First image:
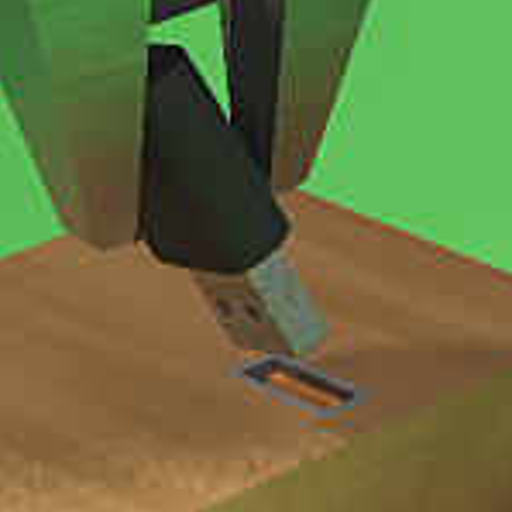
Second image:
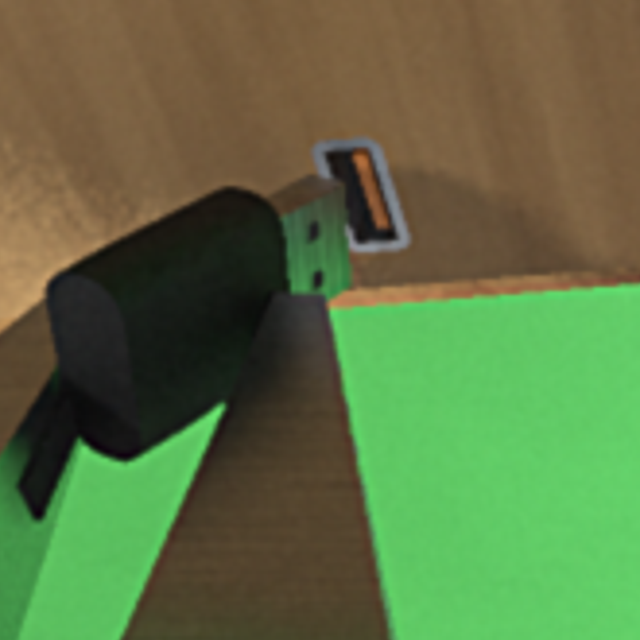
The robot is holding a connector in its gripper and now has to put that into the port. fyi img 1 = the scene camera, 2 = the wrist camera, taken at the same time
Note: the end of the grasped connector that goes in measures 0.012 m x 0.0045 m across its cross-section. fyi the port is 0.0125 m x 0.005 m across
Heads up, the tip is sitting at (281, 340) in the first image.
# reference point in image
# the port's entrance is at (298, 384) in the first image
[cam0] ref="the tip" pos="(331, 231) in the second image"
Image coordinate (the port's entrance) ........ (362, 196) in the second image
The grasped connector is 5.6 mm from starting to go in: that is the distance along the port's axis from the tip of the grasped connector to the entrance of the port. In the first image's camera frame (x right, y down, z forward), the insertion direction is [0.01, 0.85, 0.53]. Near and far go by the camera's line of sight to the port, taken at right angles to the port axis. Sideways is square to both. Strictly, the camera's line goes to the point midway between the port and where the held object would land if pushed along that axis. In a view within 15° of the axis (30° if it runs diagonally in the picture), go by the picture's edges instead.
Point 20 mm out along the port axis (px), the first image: (296, 200)
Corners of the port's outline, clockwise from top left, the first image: (238, 372), (273, 357), (359, 395), (324, 411)
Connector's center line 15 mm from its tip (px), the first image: (209, 220)
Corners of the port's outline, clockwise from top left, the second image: (322, 150), (369, 146), (399, 240), (355, 244)
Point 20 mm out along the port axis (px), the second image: (325, 322)
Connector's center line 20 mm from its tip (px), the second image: (200, 308)
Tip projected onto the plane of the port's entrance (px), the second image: (341, 198)
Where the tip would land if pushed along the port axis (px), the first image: (282, 391)
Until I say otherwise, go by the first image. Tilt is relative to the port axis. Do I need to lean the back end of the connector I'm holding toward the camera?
No.
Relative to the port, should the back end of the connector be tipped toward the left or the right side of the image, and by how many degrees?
Toward the right side, 27 degrees
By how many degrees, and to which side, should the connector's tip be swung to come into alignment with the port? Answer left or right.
27 degrees, left
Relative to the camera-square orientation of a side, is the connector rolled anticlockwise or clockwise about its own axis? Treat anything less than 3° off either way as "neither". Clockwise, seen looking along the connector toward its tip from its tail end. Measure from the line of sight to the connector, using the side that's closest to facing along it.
Anticlockwise
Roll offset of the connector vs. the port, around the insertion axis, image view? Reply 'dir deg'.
cw 6
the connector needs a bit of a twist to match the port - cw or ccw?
ccw
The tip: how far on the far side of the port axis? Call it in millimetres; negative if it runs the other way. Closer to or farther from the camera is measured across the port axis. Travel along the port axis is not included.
-1.6
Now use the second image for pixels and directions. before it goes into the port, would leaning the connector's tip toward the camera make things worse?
no
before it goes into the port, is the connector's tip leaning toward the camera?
no
